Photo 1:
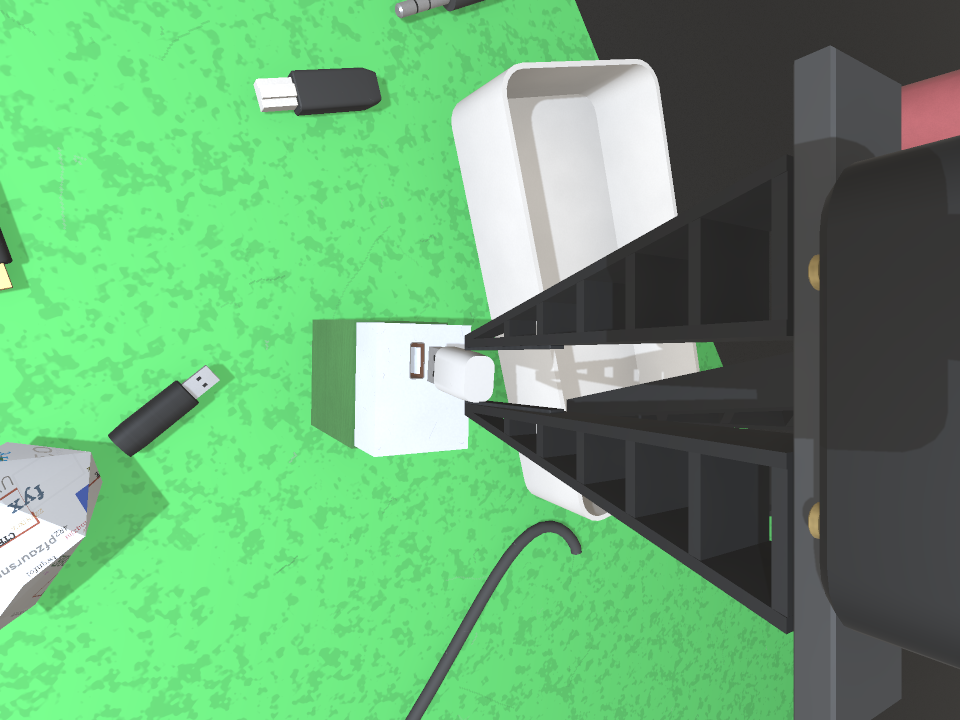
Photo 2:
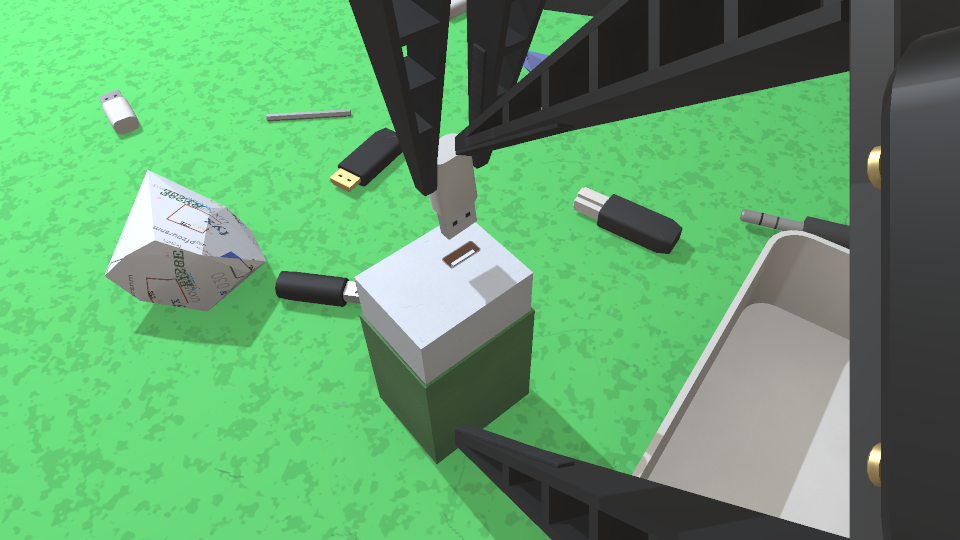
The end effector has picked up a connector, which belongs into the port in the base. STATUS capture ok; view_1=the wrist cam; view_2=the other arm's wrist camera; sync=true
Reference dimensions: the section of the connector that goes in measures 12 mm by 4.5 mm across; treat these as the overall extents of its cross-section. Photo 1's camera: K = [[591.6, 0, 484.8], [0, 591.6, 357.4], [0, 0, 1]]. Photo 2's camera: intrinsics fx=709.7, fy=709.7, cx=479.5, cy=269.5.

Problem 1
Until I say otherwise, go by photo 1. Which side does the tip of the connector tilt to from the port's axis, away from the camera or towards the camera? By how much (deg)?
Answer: Away, 2 degrees
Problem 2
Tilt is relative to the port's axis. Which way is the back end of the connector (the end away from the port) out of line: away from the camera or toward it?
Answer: Toward it
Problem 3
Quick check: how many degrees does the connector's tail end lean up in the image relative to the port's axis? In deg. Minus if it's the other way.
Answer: -4
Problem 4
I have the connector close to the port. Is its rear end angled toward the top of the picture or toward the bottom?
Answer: Bottom
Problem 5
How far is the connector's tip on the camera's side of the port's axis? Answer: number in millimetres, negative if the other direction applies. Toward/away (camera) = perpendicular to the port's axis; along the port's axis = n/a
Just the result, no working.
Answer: 0.0
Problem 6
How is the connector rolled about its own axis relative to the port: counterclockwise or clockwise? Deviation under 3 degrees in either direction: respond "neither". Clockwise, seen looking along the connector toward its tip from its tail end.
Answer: neither
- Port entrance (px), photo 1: (417, 360)
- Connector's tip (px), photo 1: (433, 363)
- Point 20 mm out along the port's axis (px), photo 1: (442, 364)
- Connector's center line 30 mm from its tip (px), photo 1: (473, 377)
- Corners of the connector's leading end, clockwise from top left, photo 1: (428, 346), (440, 346), (439, 381), (426, 381)
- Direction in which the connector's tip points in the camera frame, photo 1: [-0.46, -0.12, 0.88]
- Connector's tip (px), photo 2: (459, 227)
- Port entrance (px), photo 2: (461, 254)
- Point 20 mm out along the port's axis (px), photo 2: (459, 214)
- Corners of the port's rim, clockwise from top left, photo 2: (442, 259), (470, 241), (480, 249), (451, 268)
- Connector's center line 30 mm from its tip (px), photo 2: (446, 159)
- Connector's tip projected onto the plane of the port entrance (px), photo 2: (460, 254)
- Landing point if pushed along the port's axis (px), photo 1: (417, 361)
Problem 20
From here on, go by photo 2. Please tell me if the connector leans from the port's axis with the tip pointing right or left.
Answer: Right
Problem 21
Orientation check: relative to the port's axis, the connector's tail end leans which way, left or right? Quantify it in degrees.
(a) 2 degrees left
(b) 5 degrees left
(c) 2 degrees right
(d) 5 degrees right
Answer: b
